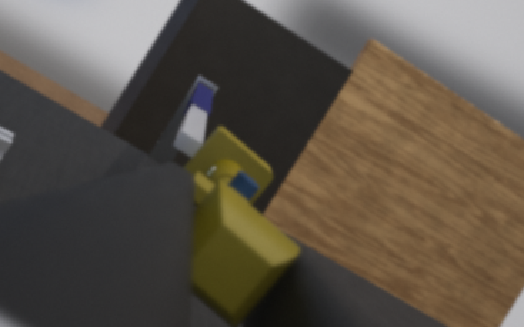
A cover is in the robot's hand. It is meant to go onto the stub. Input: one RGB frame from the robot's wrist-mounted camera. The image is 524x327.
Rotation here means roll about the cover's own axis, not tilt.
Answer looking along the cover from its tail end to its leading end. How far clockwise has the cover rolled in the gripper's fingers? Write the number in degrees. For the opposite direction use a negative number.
+7.8

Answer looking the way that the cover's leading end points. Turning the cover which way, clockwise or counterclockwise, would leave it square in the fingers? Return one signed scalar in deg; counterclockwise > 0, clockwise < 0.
+7.8
